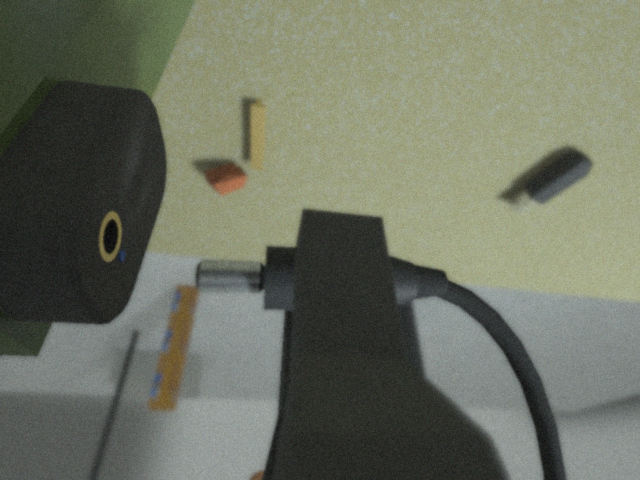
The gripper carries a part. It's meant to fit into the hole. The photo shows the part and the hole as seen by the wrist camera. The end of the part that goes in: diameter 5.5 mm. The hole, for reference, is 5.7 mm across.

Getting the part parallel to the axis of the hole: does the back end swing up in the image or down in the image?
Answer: Down
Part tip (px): [197, 275]
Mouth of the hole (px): [110, 236]
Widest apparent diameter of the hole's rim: 35 px
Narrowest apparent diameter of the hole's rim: 15 px
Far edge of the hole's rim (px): [117, 237]
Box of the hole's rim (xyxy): [102, 218, 118, 254]
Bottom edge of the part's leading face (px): [196, 287]
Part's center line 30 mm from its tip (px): [373, 280]
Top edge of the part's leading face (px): [197, 263]
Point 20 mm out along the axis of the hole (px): [237, 246]
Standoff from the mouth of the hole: 13.9 mm
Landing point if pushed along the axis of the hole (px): [107, 269]
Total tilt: 2°
